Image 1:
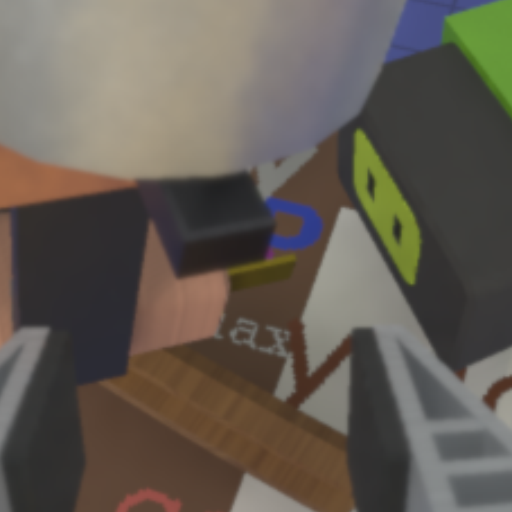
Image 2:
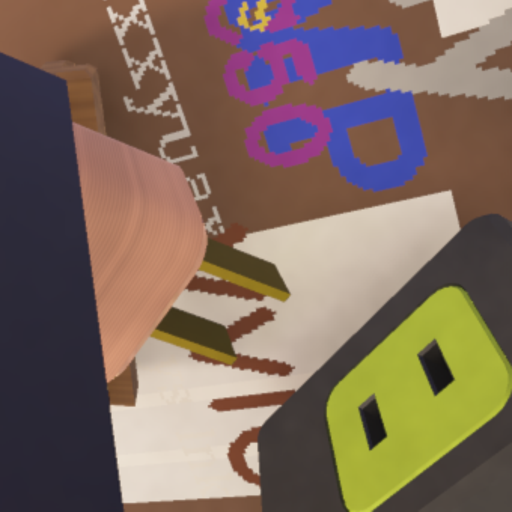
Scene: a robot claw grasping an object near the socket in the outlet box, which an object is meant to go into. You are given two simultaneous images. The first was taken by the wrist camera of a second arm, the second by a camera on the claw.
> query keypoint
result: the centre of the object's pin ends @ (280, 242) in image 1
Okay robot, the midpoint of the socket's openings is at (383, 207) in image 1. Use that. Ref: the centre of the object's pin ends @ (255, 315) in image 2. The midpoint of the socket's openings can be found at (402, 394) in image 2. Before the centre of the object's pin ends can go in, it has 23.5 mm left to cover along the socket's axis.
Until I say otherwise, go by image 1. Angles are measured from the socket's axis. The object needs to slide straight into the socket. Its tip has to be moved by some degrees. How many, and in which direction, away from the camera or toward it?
15 degrees, toward the camera.
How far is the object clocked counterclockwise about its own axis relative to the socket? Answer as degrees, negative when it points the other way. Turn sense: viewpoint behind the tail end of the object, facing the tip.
+1
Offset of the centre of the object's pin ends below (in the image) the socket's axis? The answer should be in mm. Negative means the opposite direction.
-1
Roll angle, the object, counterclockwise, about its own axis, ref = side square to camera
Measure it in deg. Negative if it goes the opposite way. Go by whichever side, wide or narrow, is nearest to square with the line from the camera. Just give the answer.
+35
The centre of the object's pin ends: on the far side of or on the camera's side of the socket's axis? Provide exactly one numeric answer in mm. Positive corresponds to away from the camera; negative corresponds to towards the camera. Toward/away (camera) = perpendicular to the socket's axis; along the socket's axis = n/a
-1
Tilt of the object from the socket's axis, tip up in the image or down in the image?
down
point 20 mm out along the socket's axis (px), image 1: (296, 239)
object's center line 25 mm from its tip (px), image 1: (165, 265)
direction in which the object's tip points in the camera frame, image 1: [0.89, -0.14, 0.43]
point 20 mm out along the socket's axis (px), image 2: (276, 321)
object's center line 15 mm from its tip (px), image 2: (162, 281)
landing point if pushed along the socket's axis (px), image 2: (404, 402)
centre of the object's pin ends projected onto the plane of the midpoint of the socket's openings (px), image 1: (384, 204)
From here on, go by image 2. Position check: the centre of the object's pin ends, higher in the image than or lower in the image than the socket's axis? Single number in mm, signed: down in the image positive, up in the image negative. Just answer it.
+1
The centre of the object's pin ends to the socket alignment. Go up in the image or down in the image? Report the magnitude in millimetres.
1 mm up
